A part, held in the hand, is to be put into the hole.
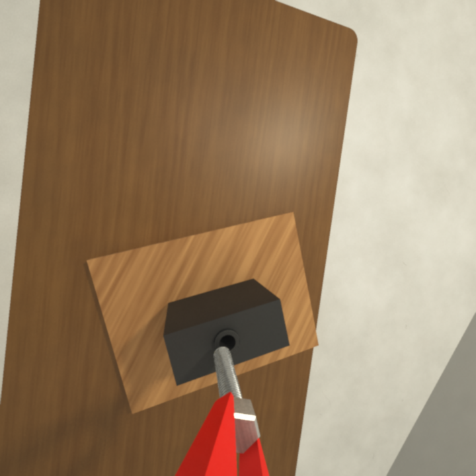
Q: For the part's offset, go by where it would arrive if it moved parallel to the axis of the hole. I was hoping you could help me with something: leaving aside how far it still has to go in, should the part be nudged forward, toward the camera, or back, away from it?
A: forward
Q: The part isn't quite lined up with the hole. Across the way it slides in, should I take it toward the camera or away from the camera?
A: toward
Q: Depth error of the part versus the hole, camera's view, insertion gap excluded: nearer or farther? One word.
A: farther
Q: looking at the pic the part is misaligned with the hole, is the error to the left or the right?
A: to the left
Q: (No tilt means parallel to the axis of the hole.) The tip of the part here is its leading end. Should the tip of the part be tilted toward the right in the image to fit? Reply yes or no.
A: no
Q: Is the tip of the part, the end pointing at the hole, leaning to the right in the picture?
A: Yes
